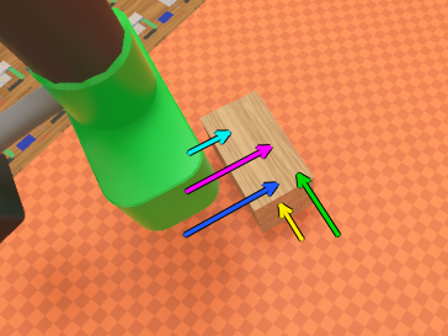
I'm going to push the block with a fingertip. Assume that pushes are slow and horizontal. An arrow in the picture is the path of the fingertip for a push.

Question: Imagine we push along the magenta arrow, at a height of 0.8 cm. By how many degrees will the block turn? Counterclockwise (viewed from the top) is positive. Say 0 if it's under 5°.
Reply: -27

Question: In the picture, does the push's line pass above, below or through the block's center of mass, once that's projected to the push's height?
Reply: Above it

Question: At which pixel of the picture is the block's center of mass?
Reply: (259, 163)
